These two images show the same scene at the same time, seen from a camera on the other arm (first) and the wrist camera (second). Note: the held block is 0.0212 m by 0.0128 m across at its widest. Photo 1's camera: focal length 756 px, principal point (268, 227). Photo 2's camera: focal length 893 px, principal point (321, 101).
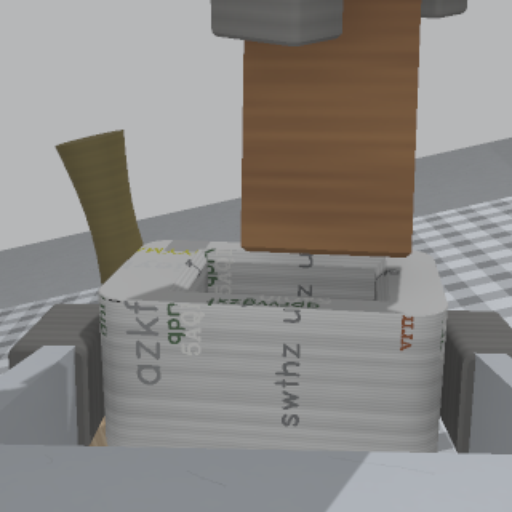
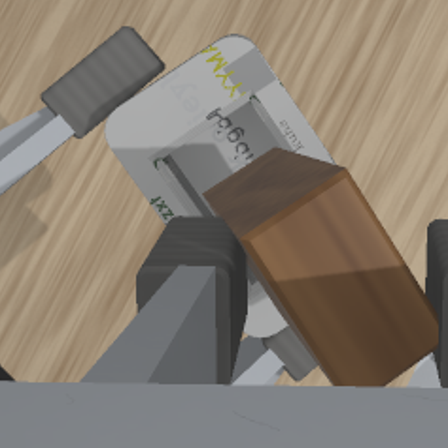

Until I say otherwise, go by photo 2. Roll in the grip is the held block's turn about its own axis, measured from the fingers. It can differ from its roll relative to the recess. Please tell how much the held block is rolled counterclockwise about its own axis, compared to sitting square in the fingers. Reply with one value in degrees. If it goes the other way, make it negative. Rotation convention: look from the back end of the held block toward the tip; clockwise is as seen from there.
+33
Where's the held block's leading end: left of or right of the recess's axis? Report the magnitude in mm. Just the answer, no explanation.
Right, 3.7 mm
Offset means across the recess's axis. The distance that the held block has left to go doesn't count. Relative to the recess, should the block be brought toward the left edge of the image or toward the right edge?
It should be brought toward the left edge.
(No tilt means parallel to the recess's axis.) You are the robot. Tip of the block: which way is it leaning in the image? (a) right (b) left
b
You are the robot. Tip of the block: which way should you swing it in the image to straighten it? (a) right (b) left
a
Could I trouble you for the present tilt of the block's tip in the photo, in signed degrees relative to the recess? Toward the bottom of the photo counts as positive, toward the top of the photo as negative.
+5°
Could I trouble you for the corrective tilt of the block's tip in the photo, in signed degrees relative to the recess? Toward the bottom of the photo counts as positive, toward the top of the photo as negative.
-5°
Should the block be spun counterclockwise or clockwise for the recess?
Counterclockwise
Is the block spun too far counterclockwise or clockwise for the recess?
Clockwise
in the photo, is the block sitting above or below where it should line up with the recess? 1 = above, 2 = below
2
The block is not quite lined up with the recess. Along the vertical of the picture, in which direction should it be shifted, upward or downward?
Upward
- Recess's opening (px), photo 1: (284, 272)
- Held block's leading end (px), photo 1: (328, 248)
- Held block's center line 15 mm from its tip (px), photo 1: (331, 134)
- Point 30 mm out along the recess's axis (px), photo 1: (287, 41)
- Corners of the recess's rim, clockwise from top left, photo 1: (207, 251), (375, 258), (377, 297), (181, 287)
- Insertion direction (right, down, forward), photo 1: [-0.01, 0.97, 0.26]
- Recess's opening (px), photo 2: (250, 195)
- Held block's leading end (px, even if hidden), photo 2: (275, 228)
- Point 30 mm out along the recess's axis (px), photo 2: (253, 245)
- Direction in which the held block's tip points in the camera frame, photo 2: [-0.21, 0.00, 0.98]
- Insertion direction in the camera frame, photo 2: [-0.09, -0.09, 0.99]
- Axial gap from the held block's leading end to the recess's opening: 3.3 mm
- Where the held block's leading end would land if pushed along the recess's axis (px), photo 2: (275, 223)
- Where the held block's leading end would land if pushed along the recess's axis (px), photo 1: (327, 272)
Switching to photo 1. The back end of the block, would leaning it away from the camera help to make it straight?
No
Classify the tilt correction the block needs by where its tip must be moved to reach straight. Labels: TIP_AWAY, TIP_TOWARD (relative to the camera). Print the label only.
TIP_AWAY
